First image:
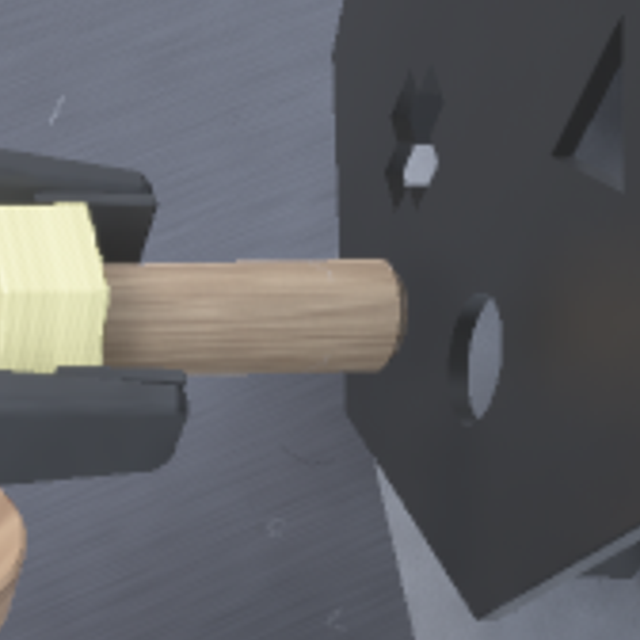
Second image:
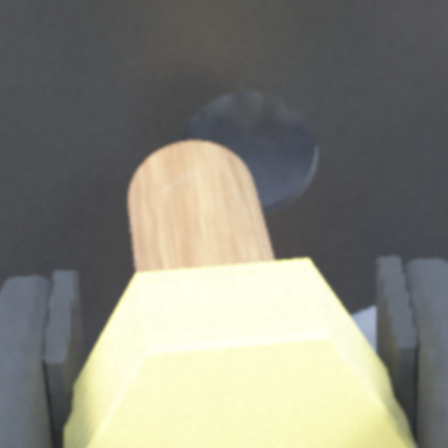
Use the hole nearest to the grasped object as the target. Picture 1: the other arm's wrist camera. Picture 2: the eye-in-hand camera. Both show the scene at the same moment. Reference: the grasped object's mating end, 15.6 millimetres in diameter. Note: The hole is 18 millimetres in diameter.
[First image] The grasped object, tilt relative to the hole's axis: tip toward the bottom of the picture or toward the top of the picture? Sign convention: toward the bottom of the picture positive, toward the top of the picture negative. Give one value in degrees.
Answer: -3
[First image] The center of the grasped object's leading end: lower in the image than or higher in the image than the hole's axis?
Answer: Higher
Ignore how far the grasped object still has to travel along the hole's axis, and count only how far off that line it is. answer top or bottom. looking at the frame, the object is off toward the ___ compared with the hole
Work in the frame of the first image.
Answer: top
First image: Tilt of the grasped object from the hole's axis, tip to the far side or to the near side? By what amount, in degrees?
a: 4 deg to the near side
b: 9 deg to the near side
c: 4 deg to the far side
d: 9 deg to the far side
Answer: c
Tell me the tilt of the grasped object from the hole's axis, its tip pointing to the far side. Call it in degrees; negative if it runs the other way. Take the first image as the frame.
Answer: 4
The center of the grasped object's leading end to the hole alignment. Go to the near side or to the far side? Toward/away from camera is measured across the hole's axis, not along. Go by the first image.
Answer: Near side
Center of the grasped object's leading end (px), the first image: [389, 315]
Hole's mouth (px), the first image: [473, 358]
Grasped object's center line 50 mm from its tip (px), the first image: [30, 322]
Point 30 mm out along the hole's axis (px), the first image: [250, 351]
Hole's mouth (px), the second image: [248, 156]
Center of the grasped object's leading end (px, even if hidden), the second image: [190, 191]
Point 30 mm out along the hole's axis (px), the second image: [256, 273]
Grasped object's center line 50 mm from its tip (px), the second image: [234, 423]
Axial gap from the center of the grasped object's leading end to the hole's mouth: 10.1 mm
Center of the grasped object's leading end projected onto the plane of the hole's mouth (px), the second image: [190, 155]
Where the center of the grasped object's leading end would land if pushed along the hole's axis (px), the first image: [464, 317]
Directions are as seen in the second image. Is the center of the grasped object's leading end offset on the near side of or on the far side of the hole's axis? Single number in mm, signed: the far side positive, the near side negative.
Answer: -0.4
